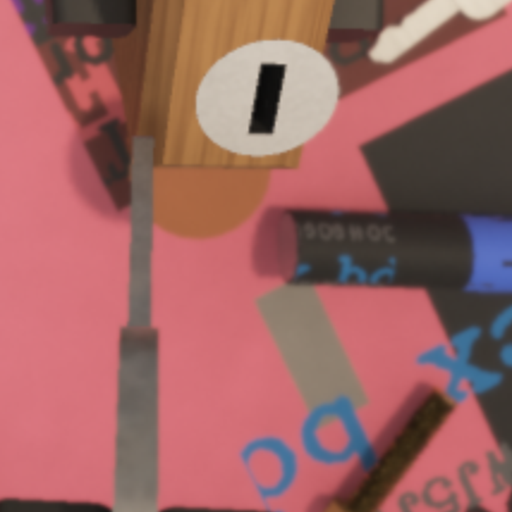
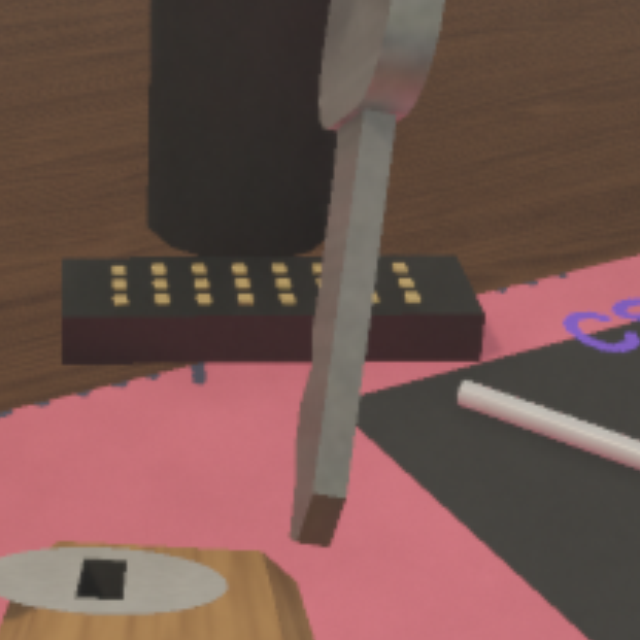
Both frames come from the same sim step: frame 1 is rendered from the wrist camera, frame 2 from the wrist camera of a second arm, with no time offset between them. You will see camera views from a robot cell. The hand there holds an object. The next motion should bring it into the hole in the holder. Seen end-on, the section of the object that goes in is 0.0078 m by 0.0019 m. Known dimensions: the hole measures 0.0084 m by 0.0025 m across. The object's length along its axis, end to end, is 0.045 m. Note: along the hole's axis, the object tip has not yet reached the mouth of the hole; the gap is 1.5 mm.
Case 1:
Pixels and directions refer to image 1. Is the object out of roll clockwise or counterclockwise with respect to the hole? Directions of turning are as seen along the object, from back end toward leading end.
Counterclockwise
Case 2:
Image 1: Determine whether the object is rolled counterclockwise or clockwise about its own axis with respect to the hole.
Counterclockwise
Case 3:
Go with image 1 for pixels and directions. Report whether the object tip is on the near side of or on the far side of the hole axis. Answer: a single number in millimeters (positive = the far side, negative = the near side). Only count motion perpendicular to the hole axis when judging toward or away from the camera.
0
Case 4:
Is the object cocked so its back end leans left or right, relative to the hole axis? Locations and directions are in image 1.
Left
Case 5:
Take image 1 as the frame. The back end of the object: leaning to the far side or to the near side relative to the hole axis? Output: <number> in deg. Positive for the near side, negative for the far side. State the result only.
-6
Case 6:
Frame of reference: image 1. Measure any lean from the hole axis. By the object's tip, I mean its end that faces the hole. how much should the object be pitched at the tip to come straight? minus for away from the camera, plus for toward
-6°
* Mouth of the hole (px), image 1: (266, 99)
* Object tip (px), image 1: (143, 144)
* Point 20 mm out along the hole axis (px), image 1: (317, 244)
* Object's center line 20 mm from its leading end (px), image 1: (139, 319)
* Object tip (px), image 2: (309, 543)
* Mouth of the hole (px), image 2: (102, 579)
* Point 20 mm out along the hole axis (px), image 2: (115, 215)
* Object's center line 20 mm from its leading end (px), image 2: (354, 202)
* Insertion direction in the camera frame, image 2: [-0.04, 1.00, -0.04]
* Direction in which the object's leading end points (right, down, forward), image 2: [-0.16, 0.97, -0.17]
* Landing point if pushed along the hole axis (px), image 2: (308, 568)
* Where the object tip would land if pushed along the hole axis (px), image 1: (141, 134)
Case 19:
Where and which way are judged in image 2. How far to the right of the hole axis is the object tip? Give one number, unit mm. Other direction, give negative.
12
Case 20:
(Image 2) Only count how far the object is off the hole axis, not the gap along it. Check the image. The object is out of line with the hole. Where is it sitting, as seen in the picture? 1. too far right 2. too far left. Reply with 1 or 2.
1
